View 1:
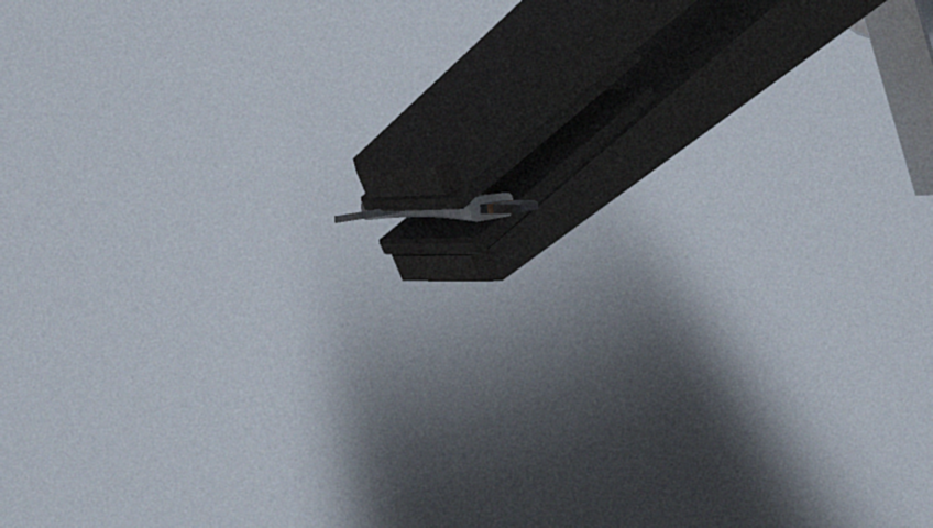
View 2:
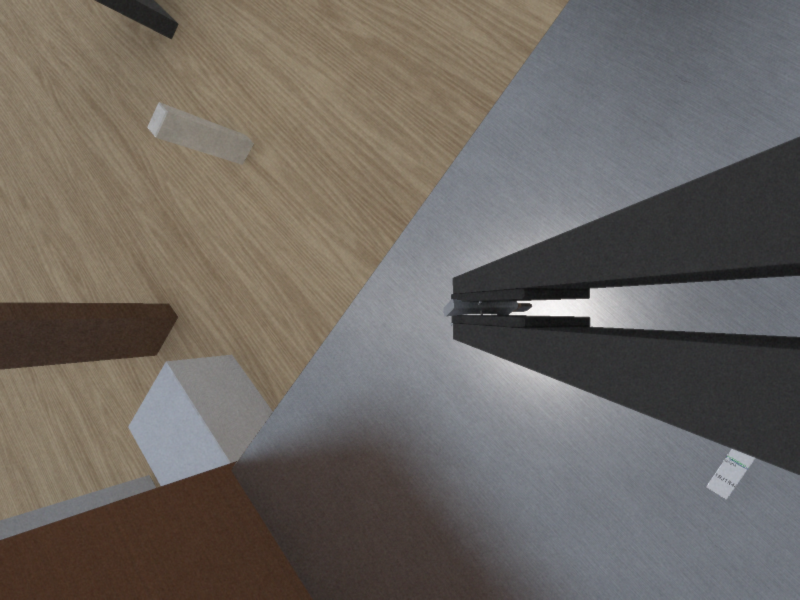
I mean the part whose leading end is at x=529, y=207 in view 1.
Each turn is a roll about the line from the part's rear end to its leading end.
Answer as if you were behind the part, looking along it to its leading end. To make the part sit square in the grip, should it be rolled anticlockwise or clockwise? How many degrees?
23 degrees clockwise
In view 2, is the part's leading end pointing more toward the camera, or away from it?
Away
